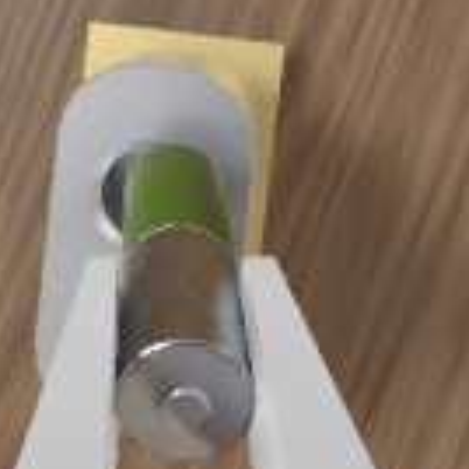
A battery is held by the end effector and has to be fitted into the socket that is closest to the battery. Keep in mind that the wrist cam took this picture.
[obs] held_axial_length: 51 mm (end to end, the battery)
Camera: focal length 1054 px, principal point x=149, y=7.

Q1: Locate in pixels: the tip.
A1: x=174, y=188
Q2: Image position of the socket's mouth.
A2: x=146, y=196
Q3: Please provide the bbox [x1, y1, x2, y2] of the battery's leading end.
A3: [125, 143, 223, 233]
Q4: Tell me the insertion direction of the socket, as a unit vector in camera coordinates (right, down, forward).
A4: [0.10, -0.01, 0.99]
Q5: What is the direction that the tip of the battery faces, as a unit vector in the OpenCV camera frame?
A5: [0.00, -0.26, 0.96]
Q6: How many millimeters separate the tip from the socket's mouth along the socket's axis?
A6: Unclear from nearly end-on: probably 8 to 26 mm. A look from the side would help.
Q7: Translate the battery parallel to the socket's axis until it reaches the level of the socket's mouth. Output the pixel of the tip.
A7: x=180, y=173
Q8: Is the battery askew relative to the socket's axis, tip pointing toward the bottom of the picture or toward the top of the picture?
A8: up
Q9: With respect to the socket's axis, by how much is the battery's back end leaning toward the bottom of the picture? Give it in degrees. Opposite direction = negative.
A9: +15
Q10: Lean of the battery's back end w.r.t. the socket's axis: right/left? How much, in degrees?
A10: 6 deg right
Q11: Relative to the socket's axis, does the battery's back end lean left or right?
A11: right
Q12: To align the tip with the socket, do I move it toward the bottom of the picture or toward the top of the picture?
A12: down
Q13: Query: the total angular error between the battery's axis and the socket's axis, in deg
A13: 16
